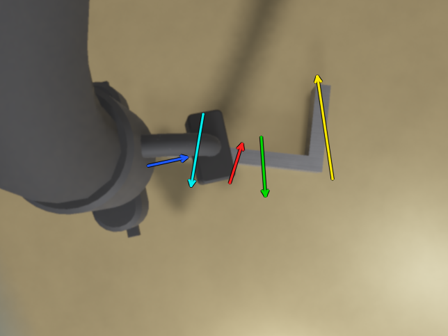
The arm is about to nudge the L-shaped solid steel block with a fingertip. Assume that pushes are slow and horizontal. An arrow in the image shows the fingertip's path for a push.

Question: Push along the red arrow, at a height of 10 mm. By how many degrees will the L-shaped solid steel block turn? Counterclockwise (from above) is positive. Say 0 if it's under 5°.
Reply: -16
